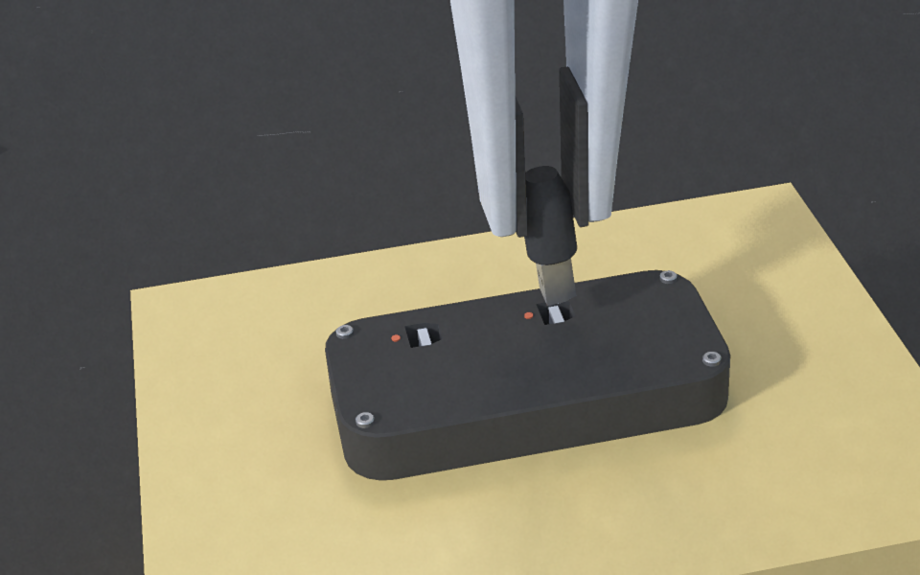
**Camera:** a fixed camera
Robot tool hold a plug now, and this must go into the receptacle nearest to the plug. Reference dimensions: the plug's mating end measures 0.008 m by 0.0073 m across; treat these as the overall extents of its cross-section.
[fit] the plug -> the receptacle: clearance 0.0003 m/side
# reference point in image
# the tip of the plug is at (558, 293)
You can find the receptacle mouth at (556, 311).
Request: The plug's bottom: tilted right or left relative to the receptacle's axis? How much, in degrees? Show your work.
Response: Bottom at (558, 293)
30 mm back along its center line: (542, 186)
If it were straight, that would be at (555, 185)
The difference has a component of 12.7 px left
At about 4.49 px/mm, that's 12.7 / 4.49 = 2.8 mm
Its back end leans asin(2.8 / 30) = 5° that way, so its bottom points right
Answer: right, 5°
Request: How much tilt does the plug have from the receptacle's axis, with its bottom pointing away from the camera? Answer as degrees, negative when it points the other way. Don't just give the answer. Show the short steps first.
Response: Bottom at (558, 293)
30 mm back along its center line: (542, 186)
If it were straight, that would be at (555, 185)
The difference has a component of 0.6 px away from the camera
At about 2.43 px/mm, that's 0.6 / 2.43 = 0.2 mm
Its back end leans asin(0.2 / 30) = 0° that way
Answer: 0
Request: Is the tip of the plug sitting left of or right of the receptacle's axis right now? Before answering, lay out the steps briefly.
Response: Bottom at (558, 293), receptacle at (556, 311)
Gap along the axis ≈ 8.0 mm
Pushed straight in, it lands at (559, 320)
Its miss has a component of 2.7 px right
Scale that way ≈ 4.21 px/mm
Offset = 2.7 / 4.21 = 0.6 mm
Answer: right
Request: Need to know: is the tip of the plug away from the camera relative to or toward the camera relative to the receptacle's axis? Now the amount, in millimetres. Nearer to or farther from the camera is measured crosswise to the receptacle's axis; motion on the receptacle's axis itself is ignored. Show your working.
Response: Bottom at (558, 293), receptacle at (556, 311)
Gap along the axis ≈ 8.0 mm
Pushed straight in, it lands at (559, 320)
Its miss has a component of 9.0 px toward the camera
Scale that way ≈ 2.55 px/mm
Offset = 9.0 / 2.55 = 3.5 mm
Answer: toward, 3.5 mm
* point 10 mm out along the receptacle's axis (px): (555, 277)
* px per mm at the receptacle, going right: 4.2
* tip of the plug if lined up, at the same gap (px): (555, 284)
